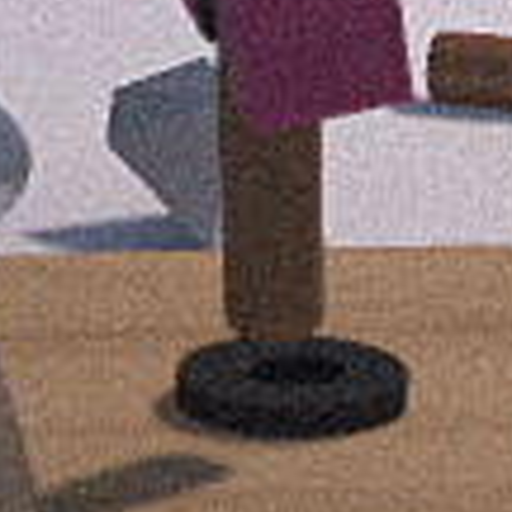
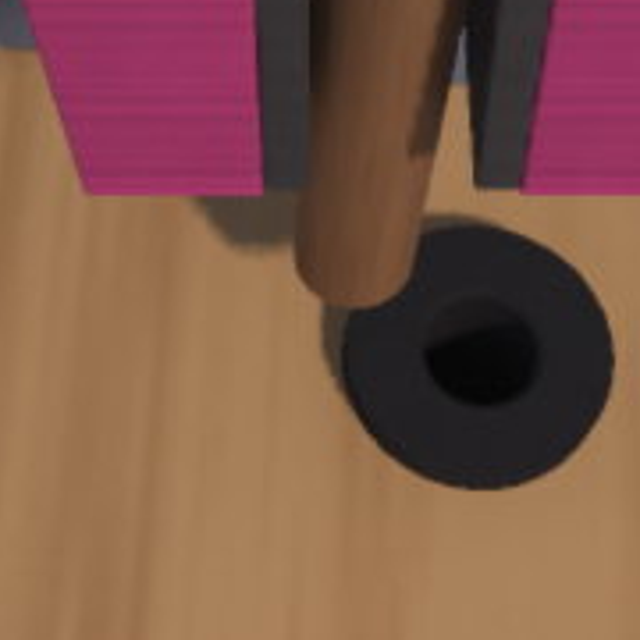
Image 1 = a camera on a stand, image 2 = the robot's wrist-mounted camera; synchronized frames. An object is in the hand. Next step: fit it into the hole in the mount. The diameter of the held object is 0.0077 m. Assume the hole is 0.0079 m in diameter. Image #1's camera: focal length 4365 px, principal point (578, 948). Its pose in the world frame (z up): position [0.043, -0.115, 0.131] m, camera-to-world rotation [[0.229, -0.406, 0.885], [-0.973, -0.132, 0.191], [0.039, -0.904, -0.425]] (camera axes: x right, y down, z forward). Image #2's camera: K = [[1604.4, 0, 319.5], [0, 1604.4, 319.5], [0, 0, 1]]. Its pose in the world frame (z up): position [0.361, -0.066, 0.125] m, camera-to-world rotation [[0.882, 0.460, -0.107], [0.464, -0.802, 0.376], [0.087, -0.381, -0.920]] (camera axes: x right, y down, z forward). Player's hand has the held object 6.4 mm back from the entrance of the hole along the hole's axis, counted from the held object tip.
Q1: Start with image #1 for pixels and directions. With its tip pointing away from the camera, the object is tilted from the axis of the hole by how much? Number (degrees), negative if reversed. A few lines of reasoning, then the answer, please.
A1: If it were straight, the object would be seen about 73° from end-on
It's seen about 70° from end-on
Its rear end leans 73 - 70 = 3° closer to the camera, so its tip points farther from the camera
Answer: +3

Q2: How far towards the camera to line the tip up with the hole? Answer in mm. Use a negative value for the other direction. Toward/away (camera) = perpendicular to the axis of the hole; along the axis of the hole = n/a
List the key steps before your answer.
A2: Image #1: tip at (274, 328), hole at (292, 369)
Image #2: tip at (352, 258), hole at (481, 347)
Let g be the gap along the axis, d the offset away from image #1's camera, and s the offset to the right in image #1
s ≈ -1.4 mm
In image #1 it looks 3.1 mm out along the axis: 0.95 g + 0.3 d = 3.1
In image #2 it looks -9.8 mm across the axis (right is positive): 0.97 d + 0.26 s = -9.8
Solving: g = 6.3 mm, d = -9.7 mm
Answer: -9.7

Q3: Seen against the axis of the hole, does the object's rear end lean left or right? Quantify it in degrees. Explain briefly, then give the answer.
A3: Tip at (274, 328)
10 mm back along its center line: (271, 201)
If it were straight, that would be at (276, 199)
The difference has a component of 4.4 px left
At about 13.36 px/mm, that's 4.4 / 13.36 = 0.3 mm
Its rear end leans asin(0.3 / 10) = 2° that way, so its tip points right
Answer: left, 2°

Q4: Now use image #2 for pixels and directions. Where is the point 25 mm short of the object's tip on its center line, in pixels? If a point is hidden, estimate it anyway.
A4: (383, 30)

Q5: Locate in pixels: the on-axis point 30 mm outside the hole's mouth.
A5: (588, 129)

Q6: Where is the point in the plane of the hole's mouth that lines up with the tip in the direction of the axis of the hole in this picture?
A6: (342, 298)

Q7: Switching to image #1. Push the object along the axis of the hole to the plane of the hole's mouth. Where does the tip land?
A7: (274, 408)
